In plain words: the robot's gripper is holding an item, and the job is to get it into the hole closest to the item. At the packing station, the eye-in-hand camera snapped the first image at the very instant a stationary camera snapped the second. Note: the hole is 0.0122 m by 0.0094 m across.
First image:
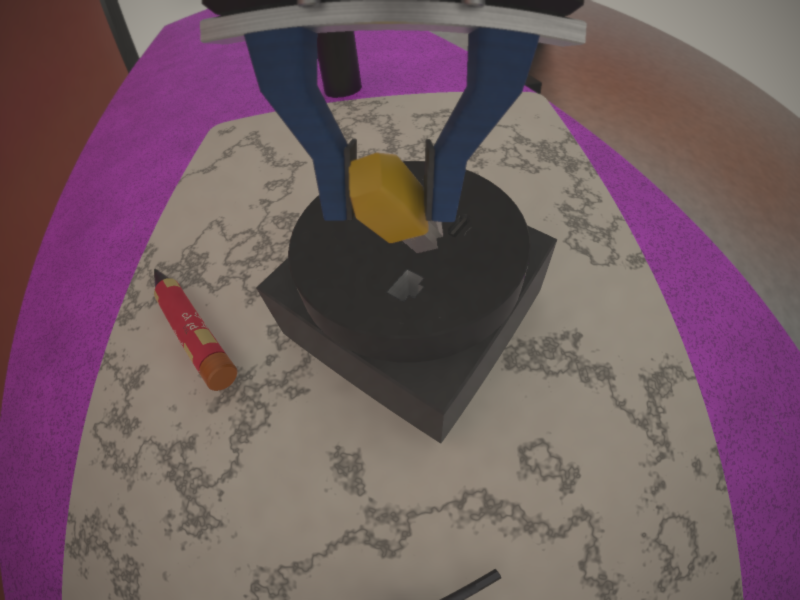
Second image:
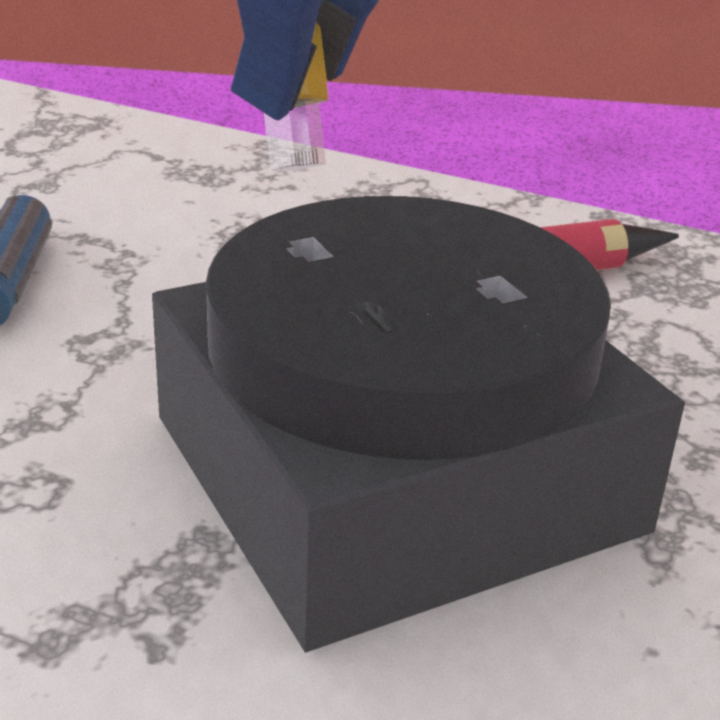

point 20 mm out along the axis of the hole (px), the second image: [312, 176]
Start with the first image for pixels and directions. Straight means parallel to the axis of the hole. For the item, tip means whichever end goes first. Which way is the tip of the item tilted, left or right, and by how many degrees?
Right, 21 degrees
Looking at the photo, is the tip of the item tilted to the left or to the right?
To the right.
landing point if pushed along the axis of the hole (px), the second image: [296, 261]
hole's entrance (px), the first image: [405, 285]
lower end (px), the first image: [425, 233]
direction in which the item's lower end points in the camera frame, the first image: [0.41, 0.20, 0.89]
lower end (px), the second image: [298, 167]
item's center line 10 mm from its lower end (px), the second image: [293, 125]
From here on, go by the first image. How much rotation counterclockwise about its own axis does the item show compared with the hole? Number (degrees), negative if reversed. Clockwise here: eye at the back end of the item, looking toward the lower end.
+36
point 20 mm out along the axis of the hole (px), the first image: [401, 246]
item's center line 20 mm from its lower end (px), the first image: [398, 206]
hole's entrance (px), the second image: [310, 249]
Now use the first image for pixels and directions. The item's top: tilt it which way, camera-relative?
Away from the camera.
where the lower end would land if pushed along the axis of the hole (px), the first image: [427, 283]
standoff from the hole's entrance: 25.2 mm
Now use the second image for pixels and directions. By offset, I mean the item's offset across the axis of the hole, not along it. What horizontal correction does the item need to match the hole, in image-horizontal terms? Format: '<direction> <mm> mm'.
right 3.5 mm
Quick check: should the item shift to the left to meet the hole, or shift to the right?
It should shift to the right.
